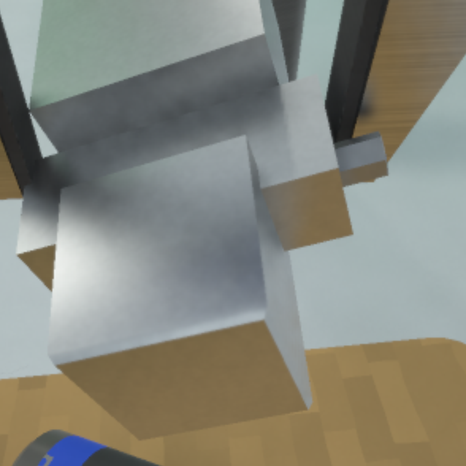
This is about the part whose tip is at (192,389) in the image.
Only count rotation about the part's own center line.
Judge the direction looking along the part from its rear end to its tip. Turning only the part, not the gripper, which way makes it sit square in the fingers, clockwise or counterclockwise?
counterclockwise
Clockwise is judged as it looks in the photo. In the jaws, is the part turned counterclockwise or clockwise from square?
counterclockwise
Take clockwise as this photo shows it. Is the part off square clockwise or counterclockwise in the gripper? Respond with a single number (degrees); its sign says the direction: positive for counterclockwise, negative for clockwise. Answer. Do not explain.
18
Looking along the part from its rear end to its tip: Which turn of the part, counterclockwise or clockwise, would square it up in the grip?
counterclockwise
